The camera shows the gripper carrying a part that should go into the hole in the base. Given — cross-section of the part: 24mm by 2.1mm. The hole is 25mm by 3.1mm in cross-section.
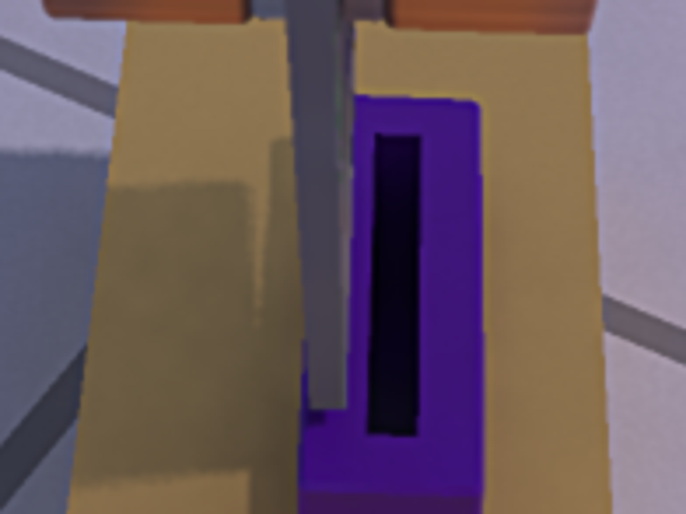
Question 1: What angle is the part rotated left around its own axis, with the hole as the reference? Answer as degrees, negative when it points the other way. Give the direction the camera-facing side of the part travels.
0
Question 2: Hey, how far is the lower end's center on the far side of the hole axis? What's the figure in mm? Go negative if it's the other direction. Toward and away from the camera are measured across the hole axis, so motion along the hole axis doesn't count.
0
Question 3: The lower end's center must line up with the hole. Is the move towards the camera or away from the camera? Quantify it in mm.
0 mm
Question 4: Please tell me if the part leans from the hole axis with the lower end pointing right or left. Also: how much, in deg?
1° right
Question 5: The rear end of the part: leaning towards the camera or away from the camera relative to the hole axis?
Towards
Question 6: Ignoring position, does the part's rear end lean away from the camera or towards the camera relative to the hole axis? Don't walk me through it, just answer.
Towards
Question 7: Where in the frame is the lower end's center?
[333, 240]
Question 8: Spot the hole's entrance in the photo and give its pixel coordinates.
[395, 277]
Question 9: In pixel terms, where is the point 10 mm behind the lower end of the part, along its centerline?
[329, 122]
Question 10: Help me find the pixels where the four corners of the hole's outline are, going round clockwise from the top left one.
[373, 133], [422, 135], [418, 437], [365, 435]
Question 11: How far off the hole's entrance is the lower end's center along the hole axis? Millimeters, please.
3 mm
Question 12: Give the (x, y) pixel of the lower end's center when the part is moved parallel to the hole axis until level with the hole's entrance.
[333, 273]
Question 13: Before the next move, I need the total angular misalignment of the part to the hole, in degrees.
7
